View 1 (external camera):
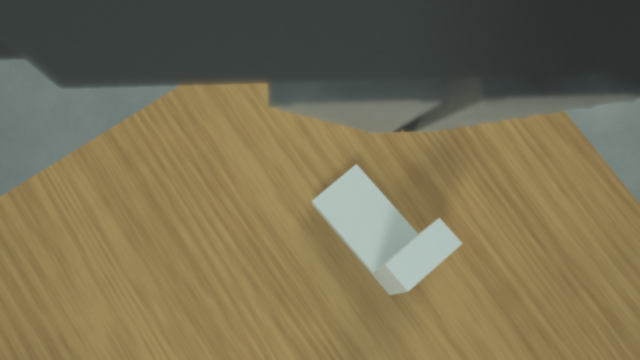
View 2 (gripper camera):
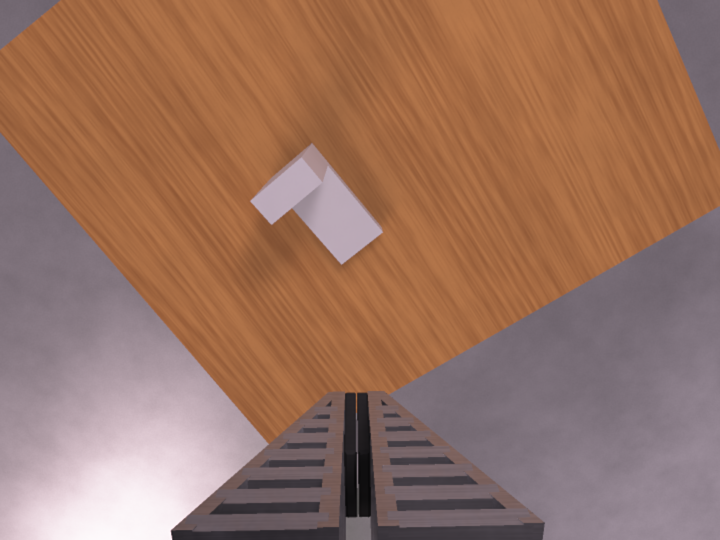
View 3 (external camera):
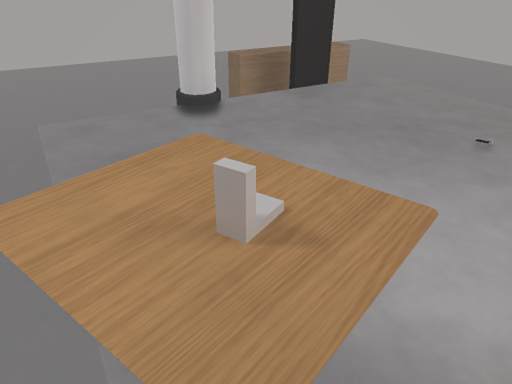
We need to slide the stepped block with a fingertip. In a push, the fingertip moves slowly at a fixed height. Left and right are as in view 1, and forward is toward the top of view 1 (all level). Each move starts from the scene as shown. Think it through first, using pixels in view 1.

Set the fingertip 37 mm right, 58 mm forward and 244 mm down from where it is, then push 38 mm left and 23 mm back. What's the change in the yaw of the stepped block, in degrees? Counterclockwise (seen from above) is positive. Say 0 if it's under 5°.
Center of mass: [393, 244]
Path: [404, 147] to [343, 183]
Looking along the push, its line passes 48 mm right of the center of mass.
Pushing on the right turns it counterclockwise.
Answer: 23

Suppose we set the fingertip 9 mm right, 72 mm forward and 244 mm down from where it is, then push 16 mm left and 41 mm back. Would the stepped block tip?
Center of mass: [393, 244]
Path: [358, 125] to [332, 190]
The push is 9 mm up, and the edge of the base is 24 mm past the center of mass.
Tipping takes table friction over about 2.7, and most tables have less.
Answer: No.

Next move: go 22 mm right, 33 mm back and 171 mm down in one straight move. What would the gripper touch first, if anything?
Path of the gripper's tip: [399, 96] to [399, 295]
Height above the table: 253 mm to 82 mm
Nothing is in the way.
Answer: Nothing
